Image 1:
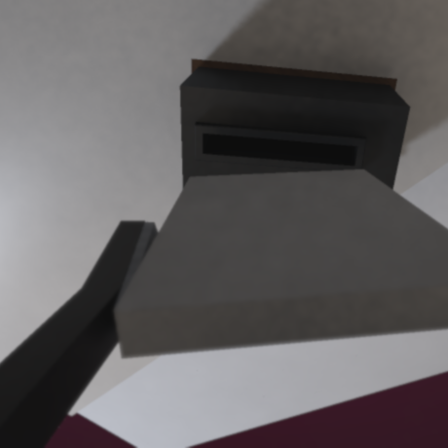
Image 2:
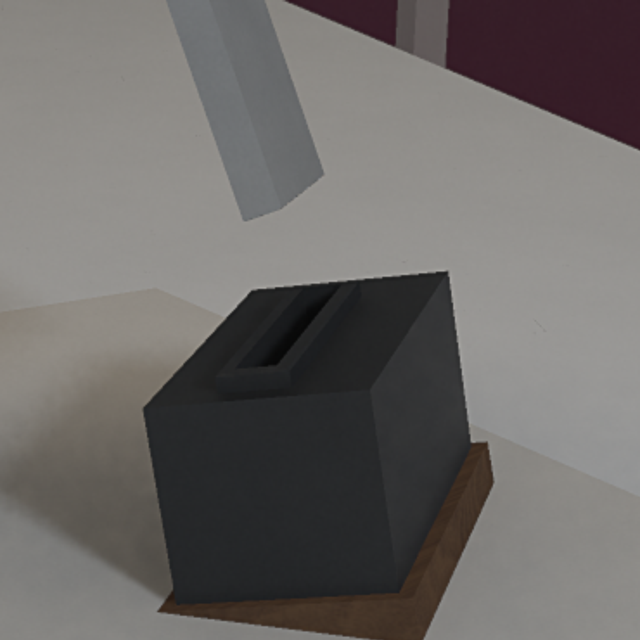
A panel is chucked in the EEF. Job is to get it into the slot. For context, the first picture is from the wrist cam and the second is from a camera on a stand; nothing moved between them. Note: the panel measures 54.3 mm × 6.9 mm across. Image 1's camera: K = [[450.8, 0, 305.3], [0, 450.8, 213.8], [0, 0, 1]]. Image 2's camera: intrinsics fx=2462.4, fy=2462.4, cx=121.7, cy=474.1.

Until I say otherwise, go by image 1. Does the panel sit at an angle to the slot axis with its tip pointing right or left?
Left
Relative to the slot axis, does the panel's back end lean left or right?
Right
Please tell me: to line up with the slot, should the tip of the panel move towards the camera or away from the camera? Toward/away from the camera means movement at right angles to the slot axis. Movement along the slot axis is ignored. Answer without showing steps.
Towards
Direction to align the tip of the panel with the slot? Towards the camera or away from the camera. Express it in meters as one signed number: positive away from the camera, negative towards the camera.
-0.0027
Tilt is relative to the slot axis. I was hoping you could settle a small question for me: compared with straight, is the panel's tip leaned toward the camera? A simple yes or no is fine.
No
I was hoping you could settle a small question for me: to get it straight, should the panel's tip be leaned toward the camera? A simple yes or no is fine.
Yes
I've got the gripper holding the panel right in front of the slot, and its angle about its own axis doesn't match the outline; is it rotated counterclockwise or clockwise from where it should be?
It's rotated 6° counterclockwise from where it should be.
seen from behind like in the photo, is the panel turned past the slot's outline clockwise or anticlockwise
anticlockwise
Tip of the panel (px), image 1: (279, 183)
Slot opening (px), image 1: (280, 150)
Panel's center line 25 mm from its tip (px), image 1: (286, 203)
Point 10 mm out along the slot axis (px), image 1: (280, 160)
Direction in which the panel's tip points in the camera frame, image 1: [-0.13, -0.28, 0.95]
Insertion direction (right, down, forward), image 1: [-0.04, -0.47, 0.88]
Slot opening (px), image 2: (290, 324)
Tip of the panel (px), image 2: (286, 197)
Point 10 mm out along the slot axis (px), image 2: (282, 271)
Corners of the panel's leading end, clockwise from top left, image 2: (243, 222), (290, 187), (324, 175), (281, 209)
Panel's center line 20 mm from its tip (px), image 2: (249, 91)
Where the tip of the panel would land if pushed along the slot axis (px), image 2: (305, 323)
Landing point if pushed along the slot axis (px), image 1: (280, 157)
